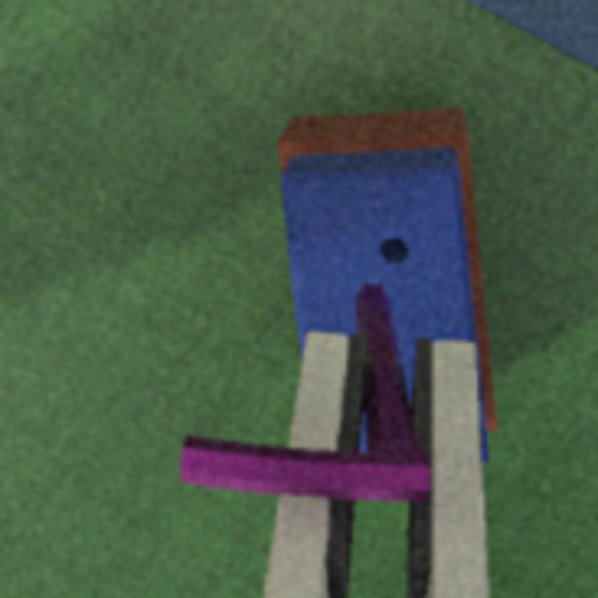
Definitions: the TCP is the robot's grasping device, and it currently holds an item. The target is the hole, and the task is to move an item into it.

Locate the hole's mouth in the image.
(394, 250)
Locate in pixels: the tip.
(371, 296)
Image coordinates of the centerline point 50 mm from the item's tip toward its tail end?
(392, 444)
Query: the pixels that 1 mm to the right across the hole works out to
5.5
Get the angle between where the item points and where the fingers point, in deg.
27.7°
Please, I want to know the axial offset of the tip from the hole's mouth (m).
0.0257 m
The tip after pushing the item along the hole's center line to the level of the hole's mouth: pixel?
(377, 248)
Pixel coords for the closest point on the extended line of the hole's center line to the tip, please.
(391, 299)
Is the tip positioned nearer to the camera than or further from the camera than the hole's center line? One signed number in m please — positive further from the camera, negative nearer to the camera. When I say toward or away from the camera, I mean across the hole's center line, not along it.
-0.0001
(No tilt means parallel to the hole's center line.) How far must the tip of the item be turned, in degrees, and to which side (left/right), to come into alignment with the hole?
4.7 degrees, right
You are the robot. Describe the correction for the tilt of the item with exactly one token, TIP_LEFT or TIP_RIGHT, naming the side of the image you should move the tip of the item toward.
TIP_RIGHT
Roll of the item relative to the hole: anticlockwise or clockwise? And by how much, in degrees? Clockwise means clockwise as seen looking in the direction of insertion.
Unclear from this view: somewhere between 17.0° clockwise and 14.0° anticlockwise. I'd look again from closer, or from another side.
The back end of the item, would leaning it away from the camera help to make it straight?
Yes
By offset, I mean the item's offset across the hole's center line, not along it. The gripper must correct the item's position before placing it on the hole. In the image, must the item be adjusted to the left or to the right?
To the right
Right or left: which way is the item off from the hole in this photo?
It's off to the left.
